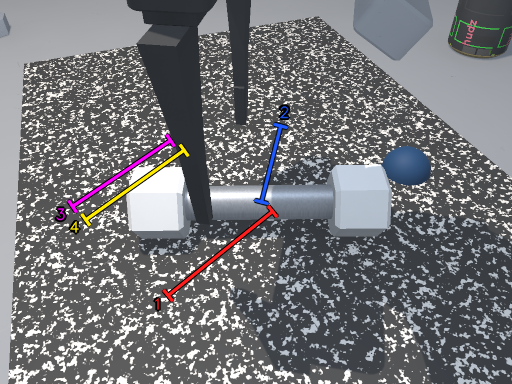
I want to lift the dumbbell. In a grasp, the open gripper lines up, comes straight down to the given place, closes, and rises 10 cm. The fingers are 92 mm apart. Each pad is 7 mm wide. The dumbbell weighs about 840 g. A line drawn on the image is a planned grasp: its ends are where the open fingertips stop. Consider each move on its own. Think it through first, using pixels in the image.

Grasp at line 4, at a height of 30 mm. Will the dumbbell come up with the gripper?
Open fingertips: (85, 219) and (184, 150)
Way in: clear.
The fingers overlap it by 14 mm from their tips.
They meet a corner or a slope.
That's too steep for friction to hold.
Answer: No.

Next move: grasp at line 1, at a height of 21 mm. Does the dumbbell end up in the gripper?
Open fingertips: (168, 295) and (272, 211)
Way in: a finger hits the dumbbell at (275, 190).
Answer: No
